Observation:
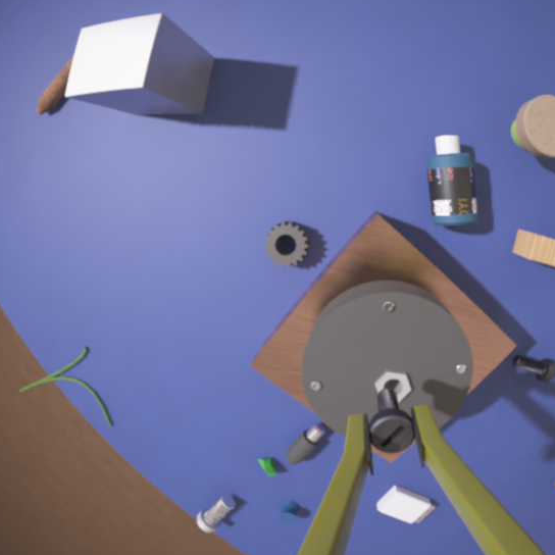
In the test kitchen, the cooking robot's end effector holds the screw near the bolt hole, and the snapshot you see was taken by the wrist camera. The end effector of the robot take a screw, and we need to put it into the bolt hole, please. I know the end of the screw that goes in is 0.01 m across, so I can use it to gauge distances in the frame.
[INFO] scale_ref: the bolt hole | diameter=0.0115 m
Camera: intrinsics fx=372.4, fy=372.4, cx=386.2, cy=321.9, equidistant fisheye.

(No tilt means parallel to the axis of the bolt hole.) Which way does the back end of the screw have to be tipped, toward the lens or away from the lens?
Away from the lens
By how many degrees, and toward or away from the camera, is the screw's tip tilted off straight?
2.6 degrees, away from the camera.
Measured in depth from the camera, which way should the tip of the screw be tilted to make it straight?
Toward the camera
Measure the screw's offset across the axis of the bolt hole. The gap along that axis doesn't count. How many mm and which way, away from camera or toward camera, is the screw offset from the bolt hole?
12.0 mm toward the camera.
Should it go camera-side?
No.
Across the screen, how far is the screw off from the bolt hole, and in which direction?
4.0 mm to the left
